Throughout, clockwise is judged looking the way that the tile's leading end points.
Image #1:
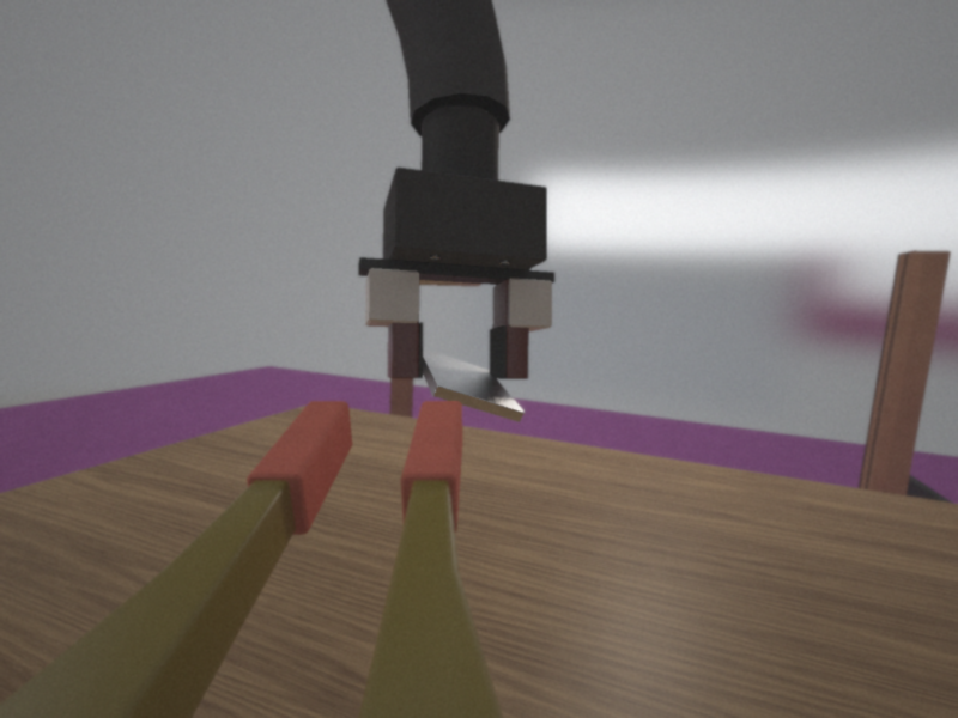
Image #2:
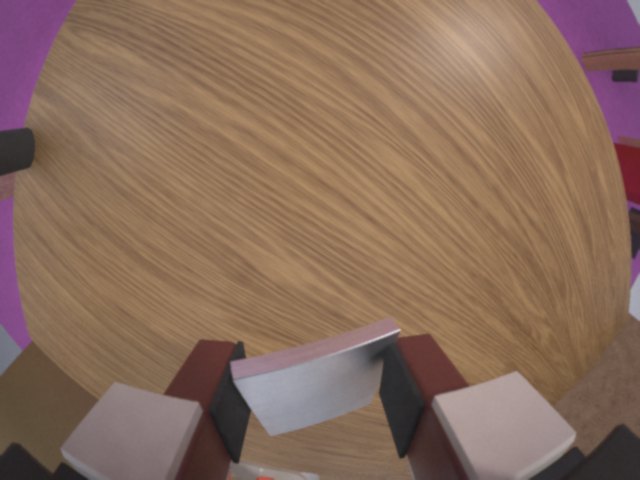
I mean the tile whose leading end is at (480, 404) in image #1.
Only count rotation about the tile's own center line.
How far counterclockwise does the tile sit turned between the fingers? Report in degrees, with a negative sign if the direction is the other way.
18
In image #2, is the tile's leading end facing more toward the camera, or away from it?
Away
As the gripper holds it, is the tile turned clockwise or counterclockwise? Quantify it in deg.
18° counterclockwise
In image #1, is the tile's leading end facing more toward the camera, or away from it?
Toward
